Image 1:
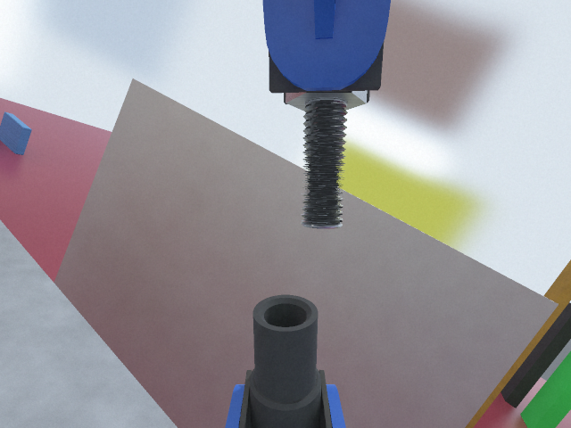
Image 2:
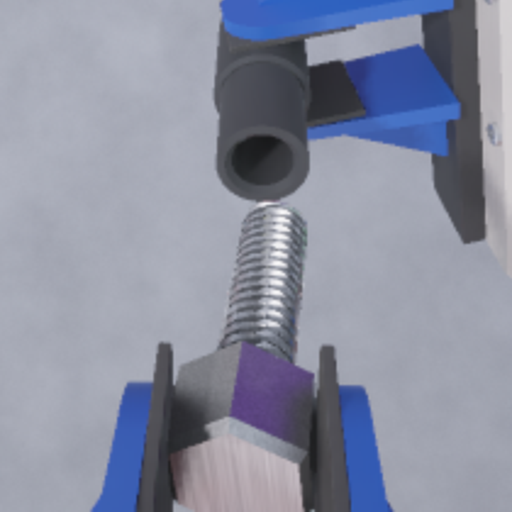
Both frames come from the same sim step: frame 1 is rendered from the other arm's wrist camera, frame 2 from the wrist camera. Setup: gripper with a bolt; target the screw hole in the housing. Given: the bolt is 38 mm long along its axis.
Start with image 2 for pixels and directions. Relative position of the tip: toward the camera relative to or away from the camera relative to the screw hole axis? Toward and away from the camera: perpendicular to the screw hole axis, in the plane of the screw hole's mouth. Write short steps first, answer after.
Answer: Image 2: tip at (275, 225), screw hole at (262, 164)
Image 1: tip at (321, 225), screw hole at (285, 311)
Let g be the gap along the axis, d the offset away from image 2's camera, and s the offset to the right in image 2
s ≈ 1.9 mm
In image 2 it looks 8.6 mm out along the axis: 0.63 g + 0.77 d - 0.01 s = 8.6
In image 1 it looks 8.5 mm across the axis (right is positive): -0.99 d - 0.12 s = 8.5
Solving: g = 24.5 mm, d = -8.8 mm
Answer: toward
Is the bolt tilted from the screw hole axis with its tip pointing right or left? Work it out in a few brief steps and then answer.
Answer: Tip at (275, 225)
30 mm back along its center line: (246, 415)
If it were straight, that would be at (281, 418)
The difference has a component of 34.3 px left
At about 8.8 px/mm, that's 34.3 / 8.8 = 3.9 mm
Its back end leans asin(3.9 / 30) = 7° that way, so its tip points right
Answer: right
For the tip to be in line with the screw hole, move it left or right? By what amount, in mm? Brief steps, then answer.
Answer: Tip at (275, 225), screw hole at (262, 164)
Gap along the axis ≈ 24.3 mm
Pushed straight in, it lands at (272, 124)
Its miss has a component of 10.5 px right
Scale that way ≈ 5.6 px/mm
Offset = 10.5 / 5.6 = 1.9 mm
Answer: left, 1.9 mm
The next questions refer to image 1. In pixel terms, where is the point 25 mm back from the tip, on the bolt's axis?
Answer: (325, 115)
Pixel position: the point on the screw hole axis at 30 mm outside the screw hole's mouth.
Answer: (285, 199)
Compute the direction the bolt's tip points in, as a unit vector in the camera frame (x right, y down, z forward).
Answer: [-0.02, 0.99, 0.11]
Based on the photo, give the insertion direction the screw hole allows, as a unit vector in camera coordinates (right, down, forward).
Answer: [0.00, 0.97, 0.24]
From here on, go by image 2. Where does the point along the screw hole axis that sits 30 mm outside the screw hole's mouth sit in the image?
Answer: (264, 300)
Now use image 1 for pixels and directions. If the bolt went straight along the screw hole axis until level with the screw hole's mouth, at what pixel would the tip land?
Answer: (318, 317)
